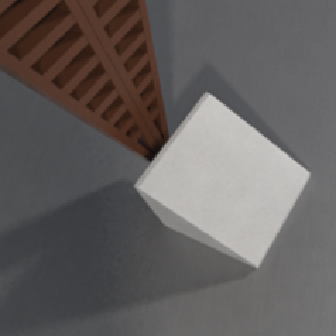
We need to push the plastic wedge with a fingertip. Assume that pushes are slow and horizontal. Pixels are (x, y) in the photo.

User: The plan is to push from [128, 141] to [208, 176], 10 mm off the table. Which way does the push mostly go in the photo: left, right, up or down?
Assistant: right

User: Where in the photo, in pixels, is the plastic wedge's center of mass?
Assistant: [221, 181]

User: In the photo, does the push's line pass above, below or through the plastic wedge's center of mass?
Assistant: Through it

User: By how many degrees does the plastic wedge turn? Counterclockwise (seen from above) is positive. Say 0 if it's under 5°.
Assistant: 0
